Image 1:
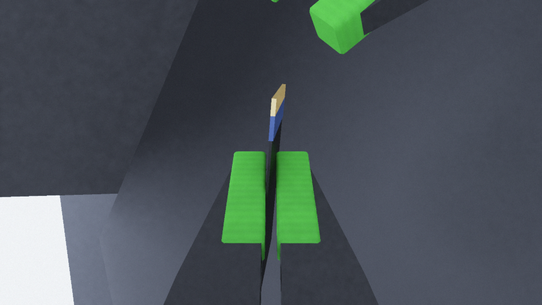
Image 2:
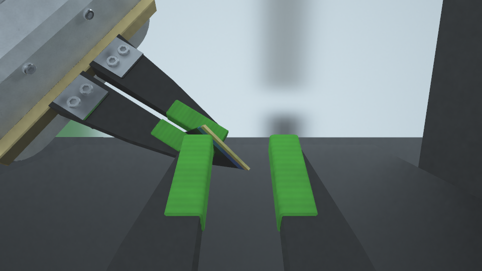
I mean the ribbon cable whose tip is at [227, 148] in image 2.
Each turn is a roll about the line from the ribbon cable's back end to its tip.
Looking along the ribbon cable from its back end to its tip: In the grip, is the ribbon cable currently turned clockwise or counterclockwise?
Counterclockwise
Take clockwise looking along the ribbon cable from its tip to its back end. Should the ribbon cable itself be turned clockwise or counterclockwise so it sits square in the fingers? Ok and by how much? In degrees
Counterclockwise, 7 degrees
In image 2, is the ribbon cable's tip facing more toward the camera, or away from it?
Toward
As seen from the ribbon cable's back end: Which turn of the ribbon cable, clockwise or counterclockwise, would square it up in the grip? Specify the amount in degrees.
Clockwise, 7 degrees
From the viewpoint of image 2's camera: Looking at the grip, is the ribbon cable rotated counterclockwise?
No
